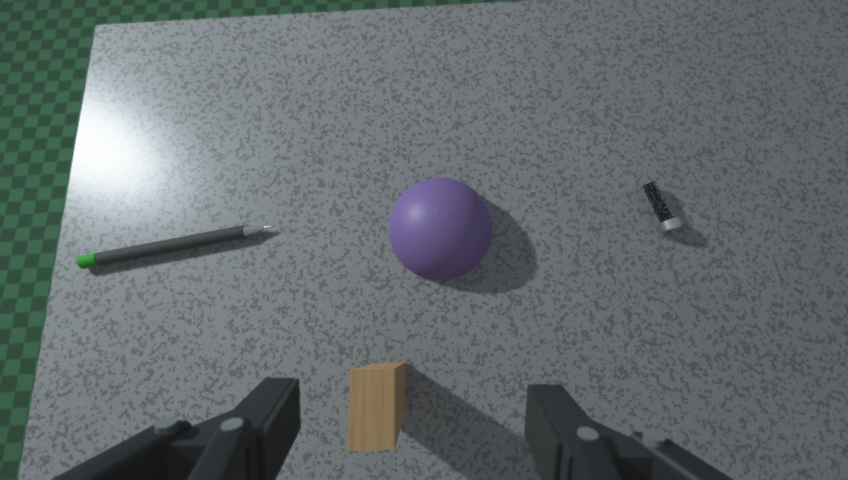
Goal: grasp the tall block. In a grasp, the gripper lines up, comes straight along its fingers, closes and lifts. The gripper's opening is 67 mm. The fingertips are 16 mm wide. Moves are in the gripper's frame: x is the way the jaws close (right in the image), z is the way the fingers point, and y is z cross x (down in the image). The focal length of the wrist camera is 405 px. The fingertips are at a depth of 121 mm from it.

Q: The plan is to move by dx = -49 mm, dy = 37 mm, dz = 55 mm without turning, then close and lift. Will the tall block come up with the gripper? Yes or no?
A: No
